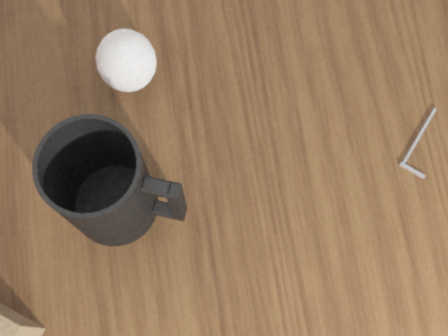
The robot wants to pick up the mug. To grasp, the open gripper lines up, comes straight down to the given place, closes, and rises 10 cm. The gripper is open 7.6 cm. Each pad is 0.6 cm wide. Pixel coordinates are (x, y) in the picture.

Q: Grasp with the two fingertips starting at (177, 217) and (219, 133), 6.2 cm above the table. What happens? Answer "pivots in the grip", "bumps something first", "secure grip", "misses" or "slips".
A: slips
